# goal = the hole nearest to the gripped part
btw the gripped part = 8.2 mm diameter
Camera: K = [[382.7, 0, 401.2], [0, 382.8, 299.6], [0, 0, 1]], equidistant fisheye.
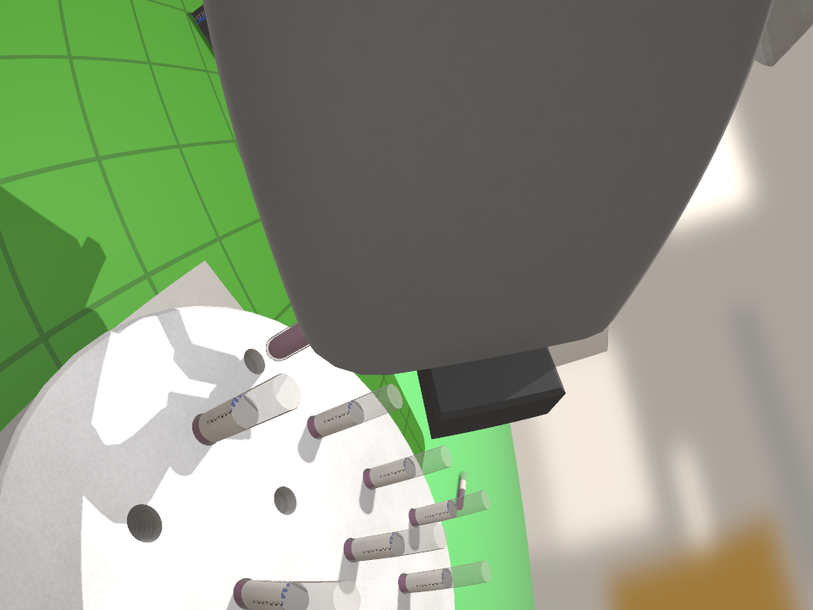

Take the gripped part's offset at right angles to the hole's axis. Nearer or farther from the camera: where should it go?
nearer
